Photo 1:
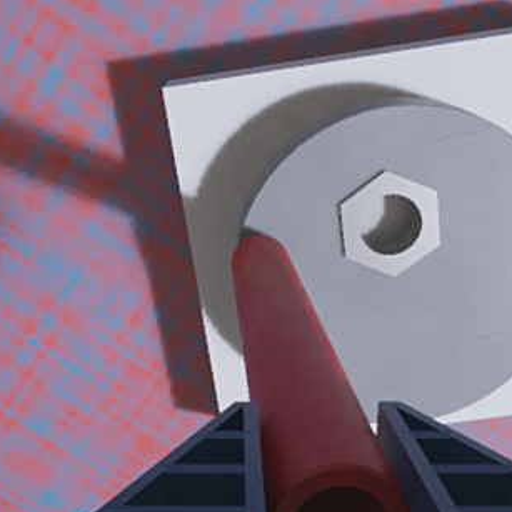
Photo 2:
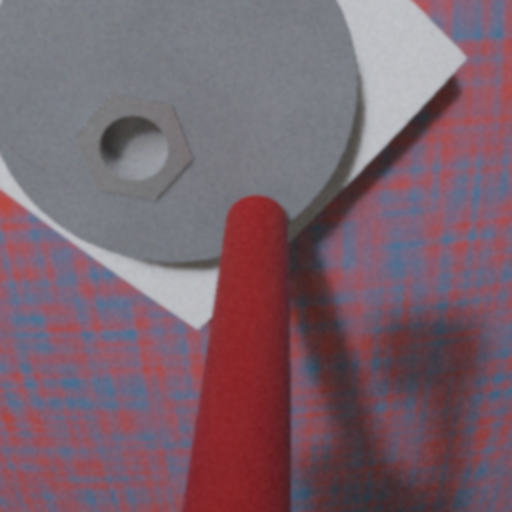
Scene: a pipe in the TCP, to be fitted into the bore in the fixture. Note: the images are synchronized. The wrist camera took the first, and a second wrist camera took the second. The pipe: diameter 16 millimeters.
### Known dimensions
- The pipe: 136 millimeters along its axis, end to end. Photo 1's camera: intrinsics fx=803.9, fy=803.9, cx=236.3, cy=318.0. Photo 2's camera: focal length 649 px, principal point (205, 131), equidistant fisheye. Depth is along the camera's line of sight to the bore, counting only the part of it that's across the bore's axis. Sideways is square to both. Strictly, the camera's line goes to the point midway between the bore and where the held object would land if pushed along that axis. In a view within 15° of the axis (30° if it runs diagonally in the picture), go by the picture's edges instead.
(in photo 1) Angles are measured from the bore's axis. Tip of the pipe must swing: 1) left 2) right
2
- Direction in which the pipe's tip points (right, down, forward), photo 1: [-0.04, -0.28, 0.96]
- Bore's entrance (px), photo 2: (133, 148)
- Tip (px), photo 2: (256, 222)
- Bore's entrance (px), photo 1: (390, 225)
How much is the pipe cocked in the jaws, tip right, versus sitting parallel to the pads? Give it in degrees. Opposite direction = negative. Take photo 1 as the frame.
-2
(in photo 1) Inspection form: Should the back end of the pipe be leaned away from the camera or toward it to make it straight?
The back end should be leaned 4° away from the camera.
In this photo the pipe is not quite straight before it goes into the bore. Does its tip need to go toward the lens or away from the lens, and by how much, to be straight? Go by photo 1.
Toward the lens, 4°
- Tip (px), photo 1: (260, 263)
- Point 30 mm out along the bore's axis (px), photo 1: (413, 258)
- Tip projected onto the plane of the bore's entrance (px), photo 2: (256, 219)
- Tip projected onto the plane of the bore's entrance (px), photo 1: (260, 261)
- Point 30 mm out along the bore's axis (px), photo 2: (118, 201)
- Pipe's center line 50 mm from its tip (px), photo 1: (275, 314)
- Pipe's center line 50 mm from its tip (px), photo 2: (248, 351)
